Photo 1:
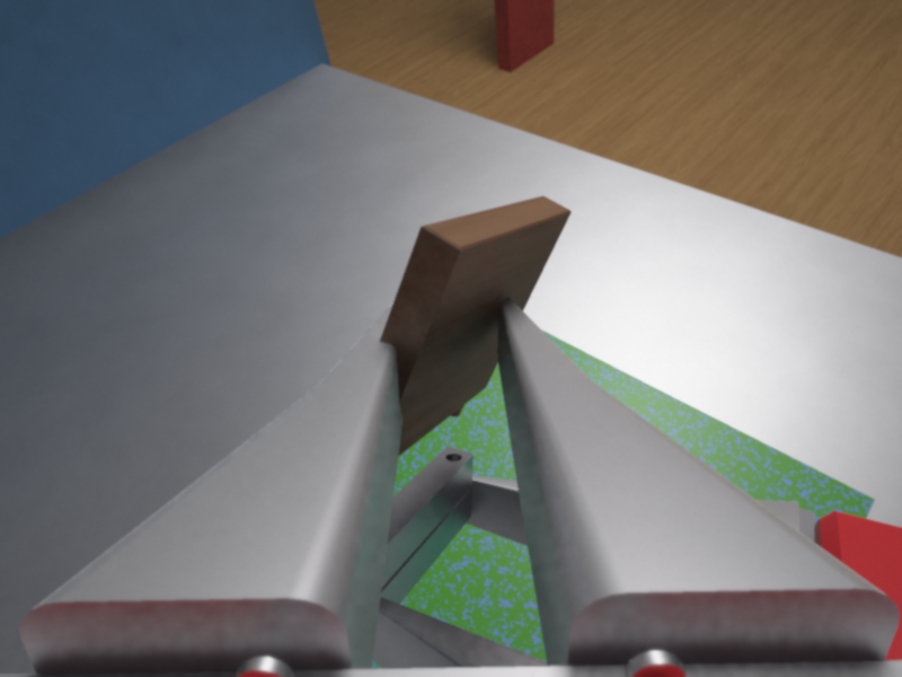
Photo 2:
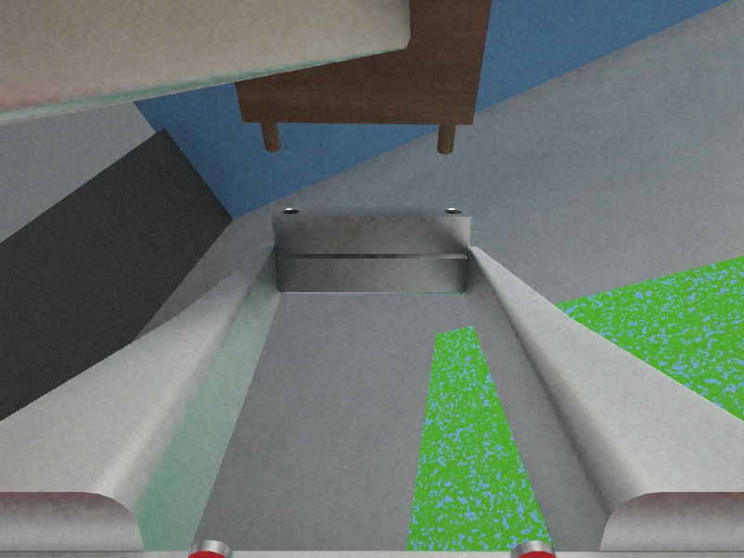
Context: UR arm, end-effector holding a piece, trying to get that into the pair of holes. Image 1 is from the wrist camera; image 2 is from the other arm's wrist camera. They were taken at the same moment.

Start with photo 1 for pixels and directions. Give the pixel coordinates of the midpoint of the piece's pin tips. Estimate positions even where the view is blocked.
(409, 447)
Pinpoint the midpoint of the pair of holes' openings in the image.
(415, 494)
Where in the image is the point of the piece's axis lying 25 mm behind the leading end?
(442, 371)
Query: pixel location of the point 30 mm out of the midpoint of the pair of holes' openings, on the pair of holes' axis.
(415, 394)
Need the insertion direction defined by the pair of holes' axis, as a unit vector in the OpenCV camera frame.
[-0.02, 0.94, 0.35]
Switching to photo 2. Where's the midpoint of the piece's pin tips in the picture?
(358, 150)
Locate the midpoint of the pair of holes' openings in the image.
(372, 211)
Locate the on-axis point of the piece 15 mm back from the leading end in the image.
(357, 96)
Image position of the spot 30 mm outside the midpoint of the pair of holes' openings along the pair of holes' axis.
(372, 96)
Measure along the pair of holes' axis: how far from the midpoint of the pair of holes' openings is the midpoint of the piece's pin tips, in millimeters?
17 mm
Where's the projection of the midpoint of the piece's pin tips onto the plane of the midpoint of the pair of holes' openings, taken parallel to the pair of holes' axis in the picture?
(359, 211)
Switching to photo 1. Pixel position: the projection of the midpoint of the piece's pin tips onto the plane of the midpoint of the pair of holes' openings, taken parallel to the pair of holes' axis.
(409, 501)
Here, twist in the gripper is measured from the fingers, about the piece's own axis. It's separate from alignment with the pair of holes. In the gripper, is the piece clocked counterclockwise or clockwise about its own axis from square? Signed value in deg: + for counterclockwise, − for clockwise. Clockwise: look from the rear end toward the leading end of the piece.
-32.1
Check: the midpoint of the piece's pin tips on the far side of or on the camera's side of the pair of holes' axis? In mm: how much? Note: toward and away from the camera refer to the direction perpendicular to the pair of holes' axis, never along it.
3 mm to the camera's side
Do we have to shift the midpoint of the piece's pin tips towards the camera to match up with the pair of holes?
no
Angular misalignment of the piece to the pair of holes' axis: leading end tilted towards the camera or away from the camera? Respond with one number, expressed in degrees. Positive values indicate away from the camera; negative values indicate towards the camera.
11.9
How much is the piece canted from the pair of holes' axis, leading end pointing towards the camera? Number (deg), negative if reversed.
-11.9
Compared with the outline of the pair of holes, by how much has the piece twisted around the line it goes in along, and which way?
Clockwise, 1.7°.
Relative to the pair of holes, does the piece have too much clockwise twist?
Yes.
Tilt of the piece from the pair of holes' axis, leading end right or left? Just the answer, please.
left
